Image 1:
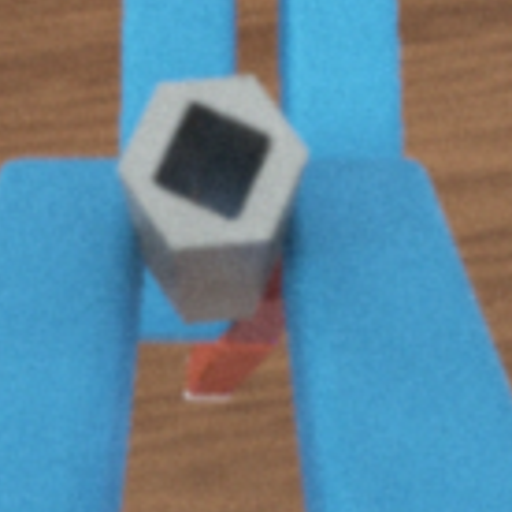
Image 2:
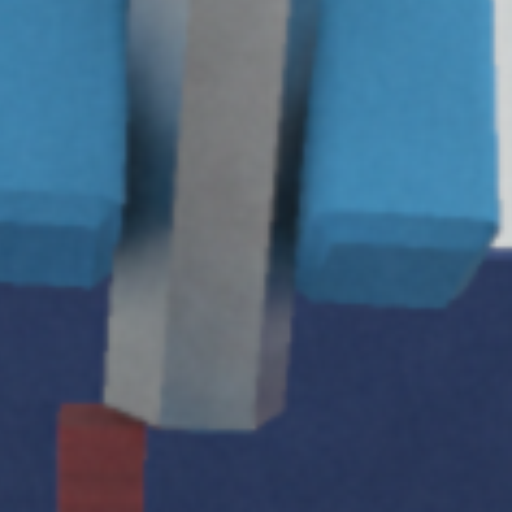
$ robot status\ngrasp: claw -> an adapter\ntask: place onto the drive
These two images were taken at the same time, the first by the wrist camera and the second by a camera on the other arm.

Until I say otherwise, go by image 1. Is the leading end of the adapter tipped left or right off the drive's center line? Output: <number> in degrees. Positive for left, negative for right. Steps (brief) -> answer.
Leading end at (213, 263)
30 mm back along its center line: (213, 207)
If it were straight, that would be at (233, 207)
The difference has a component of 20.2 px left
At about 12.13 px/mm, that's 20.2 / 12.13 = 1.7 mm
Its tail end leans asin(1.7 / 30) = 3° that way, so its leading end points right
Final answer: -3
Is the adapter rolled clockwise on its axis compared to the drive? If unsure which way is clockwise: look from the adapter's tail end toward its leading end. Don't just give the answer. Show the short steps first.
Across its leading end, its midline runs from (161, 238) to (265, 287)
Matched to the drive, that would run from (155, 263) to (270, 262)
So it's rolled about 25° clockwise
Final answer: Yes
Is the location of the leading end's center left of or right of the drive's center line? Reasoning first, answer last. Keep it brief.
Leading end at (213, 263), drive at (280, 269)
Gap along the axis ≈ 0.5 mm
Pushed straight on, it lands at (212, 263)
Its miss has a component of 67.5 px left
Scale that way ≈ 9.76 px/mm
Offset = 67.5 / 9.76 = 6.9 mm
Final answer: Left
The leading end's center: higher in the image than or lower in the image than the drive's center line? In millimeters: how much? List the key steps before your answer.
Leading end at (213, 263), drive at (280, 269)
Gap along the axis ≈ 0.5 mm
Pushed straight on, it lands at (212, 263)
Its miss has a component of 4.7 px up in the image
Scale that way ≈ 9.95 px/mm
Offset = 4.7 / 9.95 = 0.5 mm
Final answer: Higher, 0.5 mm
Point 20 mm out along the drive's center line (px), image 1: (302, 235)
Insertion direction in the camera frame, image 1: [-0.06, 0.34, 0.94]
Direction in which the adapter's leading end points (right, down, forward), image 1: [0.00, 0.34, 0.94]
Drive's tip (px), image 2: (101, 415)
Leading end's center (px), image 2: (194, 410)
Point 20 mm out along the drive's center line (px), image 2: (103, 148)
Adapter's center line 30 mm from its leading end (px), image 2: (225, 1)
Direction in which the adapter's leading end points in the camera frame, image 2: [-0.06, 0.97, 0.23]
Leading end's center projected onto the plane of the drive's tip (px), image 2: (193, 417)
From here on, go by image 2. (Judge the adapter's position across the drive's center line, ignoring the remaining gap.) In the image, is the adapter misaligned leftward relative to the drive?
No
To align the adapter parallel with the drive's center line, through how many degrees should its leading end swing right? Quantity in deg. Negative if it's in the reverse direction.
3
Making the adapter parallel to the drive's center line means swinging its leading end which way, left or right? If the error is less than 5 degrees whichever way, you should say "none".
none
